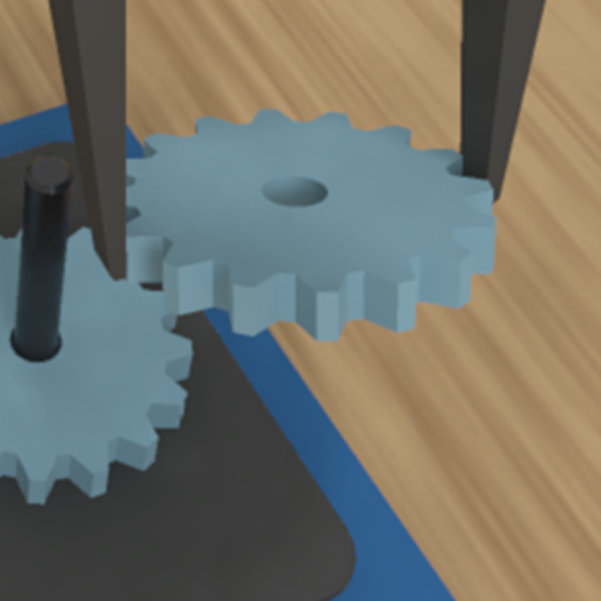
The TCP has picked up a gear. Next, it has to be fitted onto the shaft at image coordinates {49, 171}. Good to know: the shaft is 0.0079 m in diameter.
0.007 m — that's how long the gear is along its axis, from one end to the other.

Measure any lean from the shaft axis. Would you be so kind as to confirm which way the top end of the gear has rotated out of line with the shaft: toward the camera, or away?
Away
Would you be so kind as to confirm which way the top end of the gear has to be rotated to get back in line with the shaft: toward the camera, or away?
Toward
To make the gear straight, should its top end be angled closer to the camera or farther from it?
It should be angled closer to the camera.
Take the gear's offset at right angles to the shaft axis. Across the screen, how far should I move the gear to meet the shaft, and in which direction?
38 mm to the left
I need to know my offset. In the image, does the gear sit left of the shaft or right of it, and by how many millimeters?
Right of it, 38 mm
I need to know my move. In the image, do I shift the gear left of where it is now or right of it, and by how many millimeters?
Left of it, 38 mm
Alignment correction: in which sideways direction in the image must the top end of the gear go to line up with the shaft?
Right
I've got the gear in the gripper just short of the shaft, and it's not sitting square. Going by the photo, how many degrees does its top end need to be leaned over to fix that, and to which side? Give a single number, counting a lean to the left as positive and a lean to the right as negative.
-9°
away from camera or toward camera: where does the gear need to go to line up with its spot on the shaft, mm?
away from camera, 13 mm
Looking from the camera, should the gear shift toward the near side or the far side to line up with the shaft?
Far side
